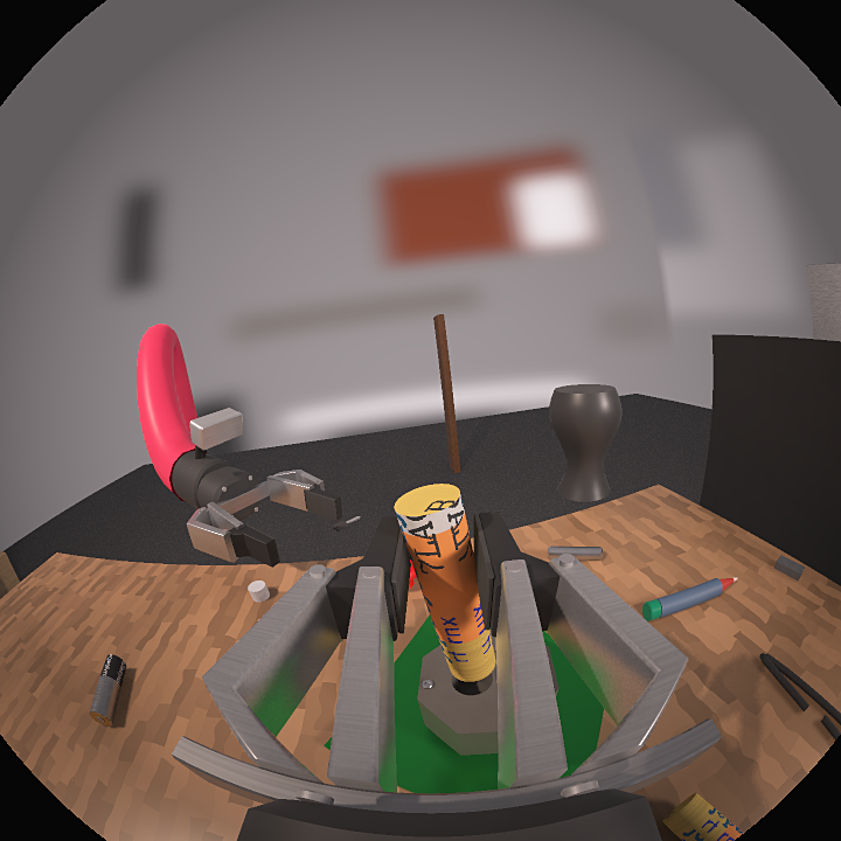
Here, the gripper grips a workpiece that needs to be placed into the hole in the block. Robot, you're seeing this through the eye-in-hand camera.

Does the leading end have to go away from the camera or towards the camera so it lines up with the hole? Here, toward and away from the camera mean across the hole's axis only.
away
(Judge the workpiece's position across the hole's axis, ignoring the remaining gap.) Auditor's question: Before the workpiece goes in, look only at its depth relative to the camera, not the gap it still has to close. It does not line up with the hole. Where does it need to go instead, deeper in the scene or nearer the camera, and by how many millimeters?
Deeper in the scene, 11.3 mm
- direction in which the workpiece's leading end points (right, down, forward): [0.24, 0.95, 0.20]
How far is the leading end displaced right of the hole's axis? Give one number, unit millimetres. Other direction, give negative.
+0.6
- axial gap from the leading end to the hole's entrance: 33.4 mm
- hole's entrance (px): [472, 679]
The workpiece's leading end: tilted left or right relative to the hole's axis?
right
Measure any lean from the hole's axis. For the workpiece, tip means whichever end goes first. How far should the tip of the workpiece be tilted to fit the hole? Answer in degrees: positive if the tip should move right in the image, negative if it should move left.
-7.0°
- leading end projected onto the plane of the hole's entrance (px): [473, 694]
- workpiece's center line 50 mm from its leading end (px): [453, 594]
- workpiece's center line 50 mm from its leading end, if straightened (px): [468, 591]
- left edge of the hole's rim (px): [451, 680]
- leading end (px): [472, 663]
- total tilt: 7.0°
